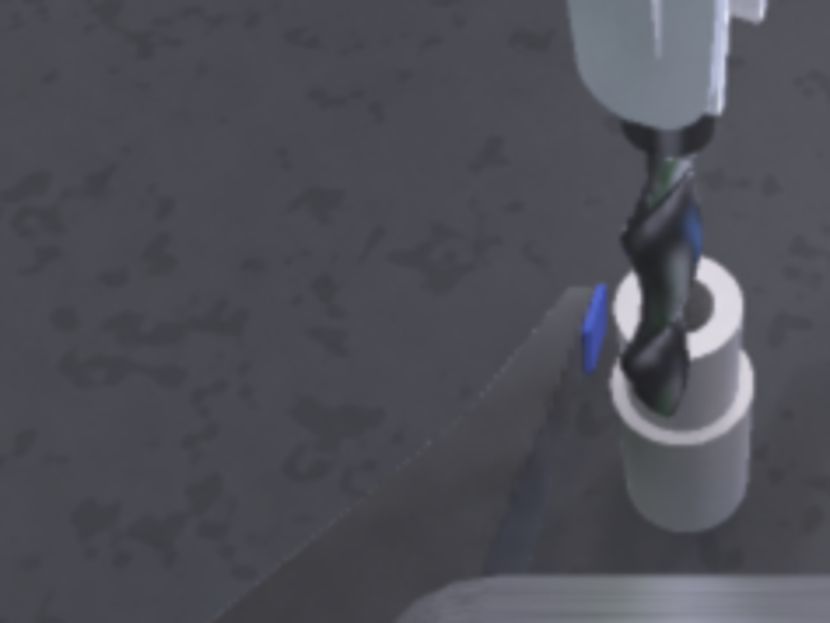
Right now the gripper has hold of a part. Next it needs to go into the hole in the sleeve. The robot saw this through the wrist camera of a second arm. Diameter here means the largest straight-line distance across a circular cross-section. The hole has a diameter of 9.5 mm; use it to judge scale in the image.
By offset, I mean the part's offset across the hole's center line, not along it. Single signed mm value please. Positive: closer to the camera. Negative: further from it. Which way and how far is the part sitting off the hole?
14

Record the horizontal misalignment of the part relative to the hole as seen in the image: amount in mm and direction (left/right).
4 mm left

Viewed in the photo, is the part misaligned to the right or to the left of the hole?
Left

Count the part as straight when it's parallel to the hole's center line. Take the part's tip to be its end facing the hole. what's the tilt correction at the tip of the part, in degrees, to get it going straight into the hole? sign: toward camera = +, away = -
-5.3°

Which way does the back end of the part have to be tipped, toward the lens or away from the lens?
Toward the lens

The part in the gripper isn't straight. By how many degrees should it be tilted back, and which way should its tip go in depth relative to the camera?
5.3°, tip away from the camera

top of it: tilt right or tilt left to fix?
left
